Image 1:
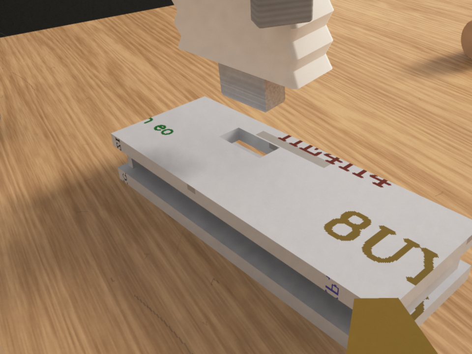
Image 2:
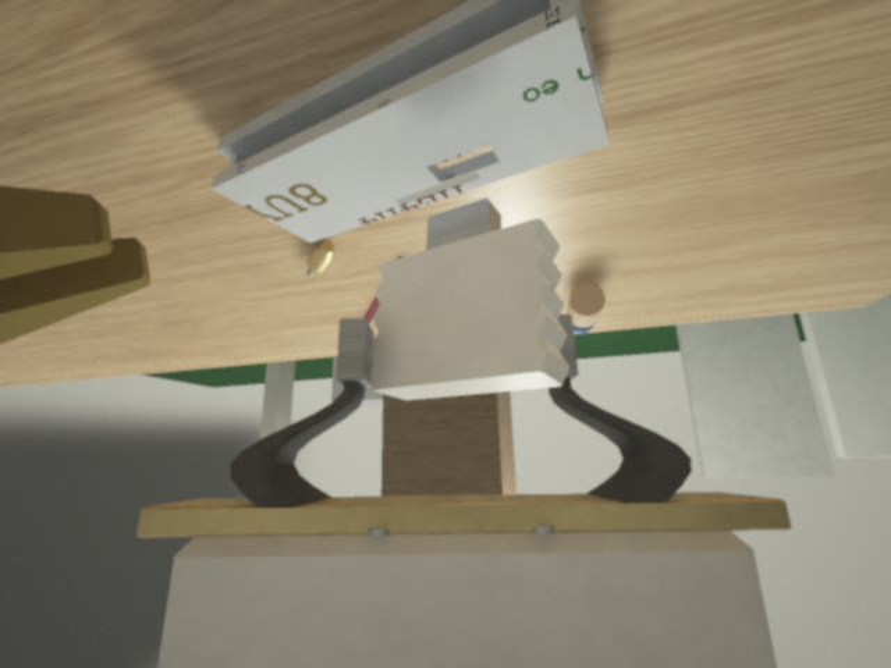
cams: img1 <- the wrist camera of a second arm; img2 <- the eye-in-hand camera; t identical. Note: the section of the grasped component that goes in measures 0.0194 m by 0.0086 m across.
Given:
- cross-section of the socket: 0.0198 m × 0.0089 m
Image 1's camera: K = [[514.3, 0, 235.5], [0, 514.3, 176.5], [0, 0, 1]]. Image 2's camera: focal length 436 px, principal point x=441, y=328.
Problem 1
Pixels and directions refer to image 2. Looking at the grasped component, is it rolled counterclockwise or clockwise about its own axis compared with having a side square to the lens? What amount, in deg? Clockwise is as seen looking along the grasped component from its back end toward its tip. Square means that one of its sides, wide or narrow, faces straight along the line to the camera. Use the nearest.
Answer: counterclockwise, 29°

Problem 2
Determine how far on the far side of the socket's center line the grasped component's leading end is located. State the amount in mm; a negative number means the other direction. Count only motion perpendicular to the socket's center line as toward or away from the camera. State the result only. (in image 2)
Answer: +1.8

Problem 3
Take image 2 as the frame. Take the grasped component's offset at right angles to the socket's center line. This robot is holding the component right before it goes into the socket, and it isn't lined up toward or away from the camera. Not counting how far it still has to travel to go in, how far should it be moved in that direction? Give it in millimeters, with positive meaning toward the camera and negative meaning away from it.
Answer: +1.8 mm

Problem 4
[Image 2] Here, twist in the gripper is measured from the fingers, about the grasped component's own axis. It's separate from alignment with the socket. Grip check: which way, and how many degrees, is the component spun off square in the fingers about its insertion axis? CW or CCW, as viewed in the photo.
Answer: CCW 30°

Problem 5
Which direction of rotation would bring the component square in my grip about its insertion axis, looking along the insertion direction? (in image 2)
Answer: Clockwise

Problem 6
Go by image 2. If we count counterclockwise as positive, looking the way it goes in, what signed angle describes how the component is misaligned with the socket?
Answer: 3°

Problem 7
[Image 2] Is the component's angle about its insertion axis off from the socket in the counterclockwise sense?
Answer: Yes.

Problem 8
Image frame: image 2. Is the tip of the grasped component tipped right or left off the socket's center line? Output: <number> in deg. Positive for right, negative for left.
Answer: +2

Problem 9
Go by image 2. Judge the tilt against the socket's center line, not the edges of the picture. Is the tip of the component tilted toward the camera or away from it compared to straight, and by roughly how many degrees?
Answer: Away from the camera, 3°

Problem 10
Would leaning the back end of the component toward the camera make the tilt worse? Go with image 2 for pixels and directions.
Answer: Yes
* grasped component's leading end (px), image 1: x=252, y=98
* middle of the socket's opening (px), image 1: x=248, y=142
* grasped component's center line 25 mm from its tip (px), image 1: x=246, y=19
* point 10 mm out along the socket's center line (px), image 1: x=247, y=114
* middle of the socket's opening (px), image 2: x=462, y=164
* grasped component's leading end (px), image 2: x=464, y=214
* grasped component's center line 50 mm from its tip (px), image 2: x=462, y=387
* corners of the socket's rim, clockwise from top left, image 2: x=425, y=167, x=488, y=143, x=500, y=161, x=440, y=182
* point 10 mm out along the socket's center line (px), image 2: x=464, y=194
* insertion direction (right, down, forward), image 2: [-0.02, -0.96, 0.28]
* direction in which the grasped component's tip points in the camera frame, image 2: [0.02, -0.94, 0.33]
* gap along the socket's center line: 15.4 mm
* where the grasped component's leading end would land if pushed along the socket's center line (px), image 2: x=462, y=168
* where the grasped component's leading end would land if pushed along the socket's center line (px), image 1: x=253, y=141
